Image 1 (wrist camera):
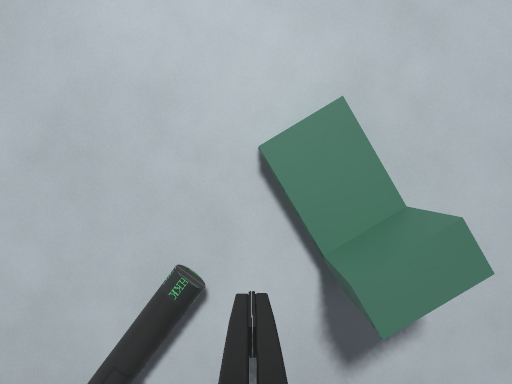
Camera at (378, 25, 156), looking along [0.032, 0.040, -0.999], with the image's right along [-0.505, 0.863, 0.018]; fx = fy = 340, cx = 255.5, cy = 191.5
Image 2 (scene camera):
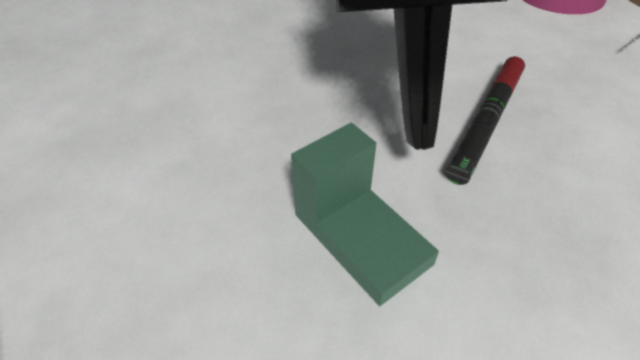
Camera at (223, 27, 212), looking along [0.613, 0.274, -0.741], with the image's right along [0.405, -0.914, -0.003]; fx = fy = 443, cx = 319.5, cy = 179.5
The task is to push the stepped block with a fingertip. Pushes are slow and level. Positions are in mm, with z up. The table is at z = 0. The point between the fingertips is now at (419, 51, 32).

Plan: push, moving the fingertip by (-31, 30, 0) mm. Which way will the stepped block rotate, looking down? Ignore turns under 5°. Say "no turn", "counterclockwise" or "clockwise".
counterclockwise
